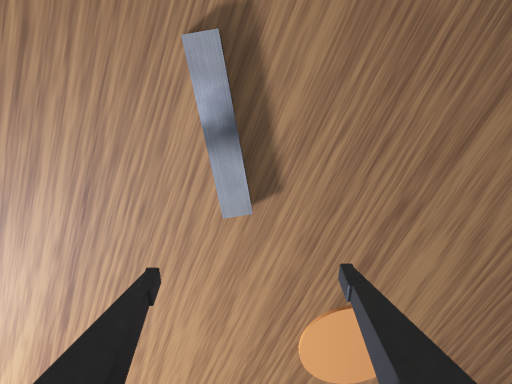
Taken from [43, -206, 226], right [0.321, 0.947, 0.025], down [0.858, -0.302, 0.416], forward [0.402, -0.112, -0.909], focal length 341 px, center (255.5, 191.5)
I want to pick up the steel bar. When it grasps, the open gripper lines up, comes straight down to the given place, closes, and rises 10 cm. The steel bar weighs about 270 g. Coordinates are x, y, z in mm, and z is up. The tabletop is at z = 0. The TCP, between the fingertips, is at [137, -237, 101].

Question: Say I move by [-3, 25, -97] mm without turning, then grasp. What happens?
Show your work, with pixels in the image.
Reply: Open fingertips: [223, 173] and [337, 171]
Their height above the table: 3 mm
Way in: a finger hits the steel bar at [221, 184].
Answer: A finger hits the steel bar on the way in.

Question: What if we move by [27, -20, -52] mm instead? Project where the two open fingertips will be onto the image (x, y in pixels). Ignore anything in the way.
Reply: [169, 263] and [297, 261]

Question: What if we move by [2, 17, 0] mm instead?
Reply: [196, 267] and [376, 263]
